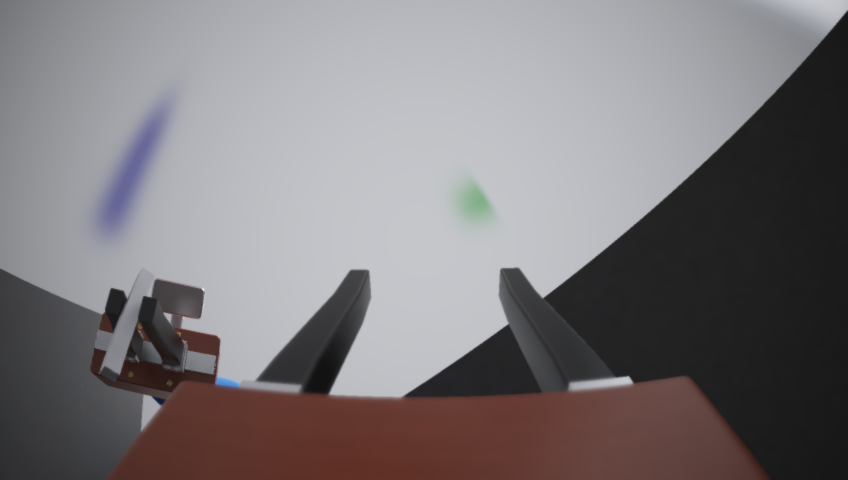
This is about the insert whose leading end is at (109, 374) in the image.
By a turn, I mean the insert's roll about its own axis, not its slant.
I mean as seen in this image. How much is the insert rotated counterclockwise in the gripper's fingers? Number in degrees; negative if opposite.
-27

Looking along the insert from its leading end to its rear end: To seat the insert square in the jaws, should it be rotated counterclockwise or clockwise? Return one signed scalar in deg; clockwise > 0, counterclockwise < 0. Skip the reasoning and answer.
-27
